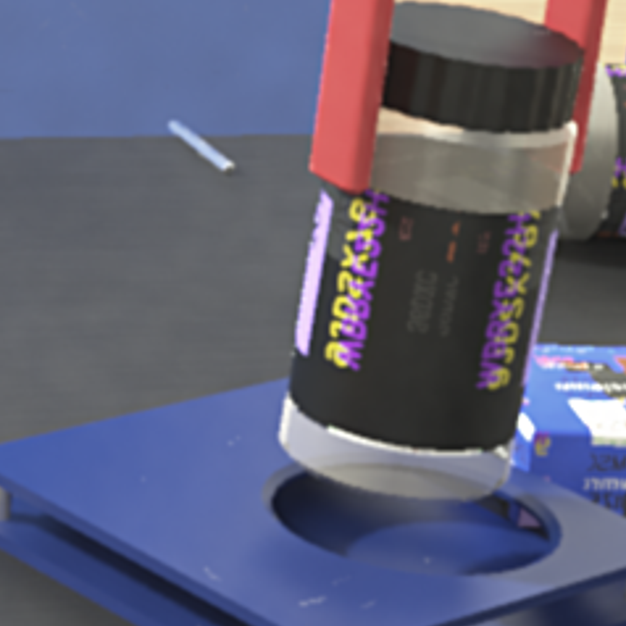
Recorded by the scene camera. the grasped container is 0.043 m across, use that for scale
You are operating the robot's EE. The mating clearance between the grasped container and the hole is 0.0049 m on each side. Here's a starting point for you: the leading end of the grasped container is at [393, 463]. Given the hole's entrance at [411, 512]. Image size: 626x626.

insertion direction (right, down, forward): [-0.13, 0.91, 0.40]
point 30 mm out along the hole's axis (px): [435, 362]
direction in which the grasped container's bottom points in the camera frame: [-0.16, 0.91, 0.39]
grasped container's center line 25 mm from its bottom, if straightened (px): [412, 336]
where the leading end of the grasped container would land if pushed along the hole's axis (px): [384, 516]
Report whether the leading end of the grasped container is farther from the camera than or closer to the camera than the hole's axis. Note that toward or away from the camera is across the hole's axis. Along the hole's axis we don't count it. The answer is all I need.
closer
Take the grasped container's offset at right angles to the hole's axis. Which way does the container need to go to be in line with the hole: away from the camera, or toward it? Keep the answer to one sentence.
It needs to go away from the camera.
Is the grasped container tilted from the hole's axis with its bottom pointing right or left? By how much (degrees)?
1° left
